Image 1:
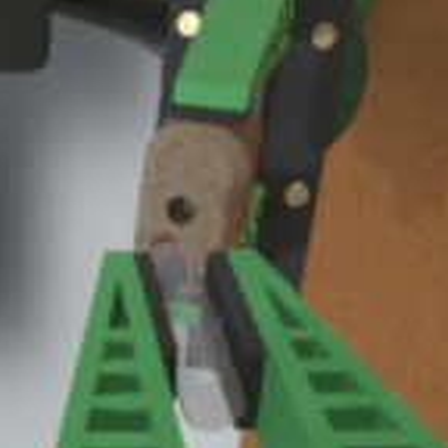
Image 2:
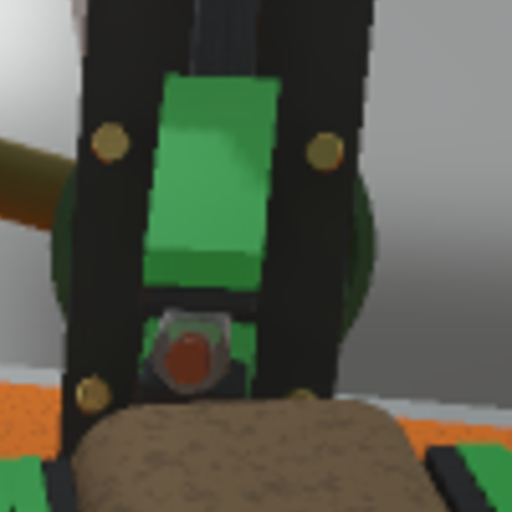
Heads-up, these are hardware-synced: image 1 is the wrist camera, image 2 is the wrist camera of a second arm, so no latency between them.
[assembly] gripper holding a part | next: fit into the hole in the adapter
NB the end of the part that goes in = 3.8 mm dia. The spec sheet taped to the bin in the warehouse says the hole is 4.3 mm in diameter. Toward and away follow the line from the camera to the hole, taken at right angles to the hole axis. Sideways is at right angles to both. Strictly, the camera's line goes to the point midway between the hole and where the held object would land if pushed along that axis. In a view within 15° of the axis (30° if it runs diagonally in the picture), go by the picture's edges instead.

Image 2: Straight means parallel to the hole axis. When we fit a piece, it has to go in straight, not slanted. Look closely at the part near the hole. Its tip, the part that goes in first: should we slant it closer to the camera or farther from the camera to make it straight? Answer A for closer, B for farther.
B
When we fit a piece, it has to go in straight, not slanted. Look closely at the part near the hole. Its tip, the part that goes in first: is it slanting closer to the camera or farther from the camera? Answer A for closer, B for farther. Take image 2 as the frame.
A
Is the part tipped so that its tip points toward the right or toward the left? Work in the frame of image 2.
Its tip points toward the left.
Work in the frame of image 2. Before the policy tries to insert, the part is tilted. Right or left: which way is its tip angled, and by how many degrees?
Left, 3.1 degrees
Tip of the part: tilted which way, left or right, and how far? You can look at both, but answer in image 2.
3.1° to the left
